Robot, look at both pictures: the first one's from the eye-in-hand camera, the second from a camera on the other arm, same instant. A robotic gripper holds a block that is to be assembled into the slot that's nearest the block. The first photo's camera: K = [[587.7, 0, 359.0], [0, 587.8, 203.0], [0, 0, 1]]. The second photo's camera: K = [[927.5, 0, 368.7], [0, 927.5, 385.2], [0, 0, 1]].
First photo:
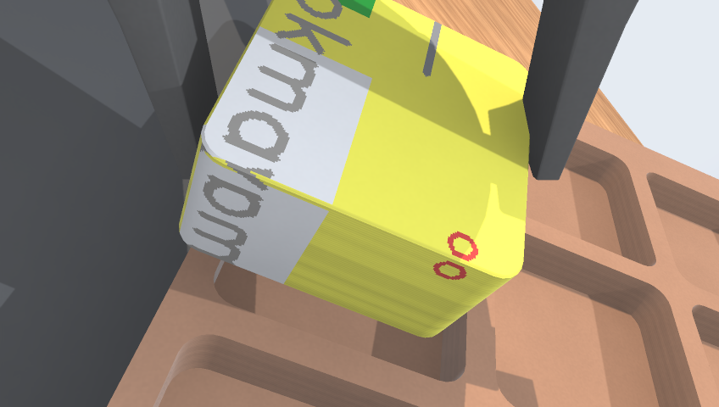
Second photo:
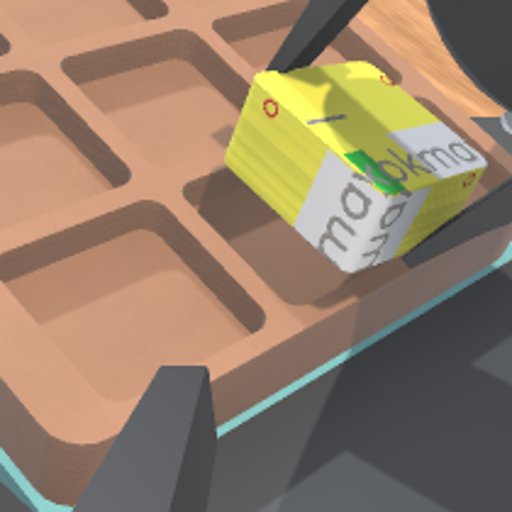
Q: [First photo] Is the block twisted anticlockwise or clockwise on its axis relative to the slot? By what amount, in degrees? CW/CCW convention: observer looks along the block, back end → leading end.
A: Anticlockwise, 1°
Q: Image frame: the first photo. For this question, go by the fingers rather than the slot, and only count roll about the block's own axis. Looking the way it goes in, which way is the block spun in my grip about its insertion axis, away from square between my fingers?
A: Clockwise
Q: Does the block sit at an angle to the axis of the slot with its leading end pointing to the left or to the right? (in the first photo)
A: Left
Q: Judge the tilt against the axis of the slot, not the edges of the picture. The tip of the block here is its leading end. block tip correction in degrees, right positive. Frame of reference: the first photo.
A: 4
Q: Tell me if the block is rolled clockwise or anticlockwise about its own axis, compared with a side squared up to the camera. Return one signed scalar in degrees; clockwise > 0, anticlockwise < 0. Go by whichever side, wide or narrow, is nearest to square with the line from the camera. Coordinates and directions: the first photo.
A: -12
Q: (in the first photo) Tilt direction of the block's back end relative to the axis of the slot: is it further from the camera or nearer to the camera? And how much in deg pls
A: Nearer, 10°
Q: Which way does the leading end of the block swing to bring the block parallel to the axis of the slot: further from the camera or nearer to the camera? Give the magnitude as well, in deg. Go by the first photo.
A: Nearer, 10°
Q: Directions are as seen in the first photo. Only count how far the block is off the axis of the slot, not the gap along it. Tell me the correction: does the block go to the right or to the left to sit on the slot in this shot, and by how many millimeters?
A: To the right, 8.8 millimeters
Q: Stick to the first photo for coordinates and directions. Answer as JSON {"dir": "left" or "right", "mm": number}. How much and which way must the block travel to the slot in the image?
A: {"dir": "right", "mm": 8.8}
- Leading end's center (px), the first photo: (343, 186)
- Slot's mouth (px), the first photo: (360, 245)
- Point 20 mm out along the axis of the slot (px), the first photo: (396, 182)
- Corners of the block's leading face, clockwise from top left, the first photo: (264, 54), (468, 146), (440, 346), (169, 241)
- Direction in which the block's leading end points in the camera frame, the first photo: [-0.36, 0.52, 0.78]
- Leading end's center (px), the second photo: (338, 198)
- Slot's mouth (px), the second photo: (299, 217)
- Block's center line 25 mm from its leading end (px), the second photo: (375, 123)
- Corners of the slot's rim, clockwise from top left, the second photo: (173, 187), (304, 137), (416, 246), (293, 312)
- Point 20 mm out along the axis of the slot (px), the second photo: (317, 166)
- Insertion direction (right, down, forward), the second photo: [-0.32, 0.57, 0.76]
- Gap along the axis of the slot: 15.3 mm
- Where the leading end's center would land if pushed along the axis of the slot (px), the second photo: (323, 236)
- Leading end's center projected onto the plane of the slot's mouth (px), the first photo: (319, 235)
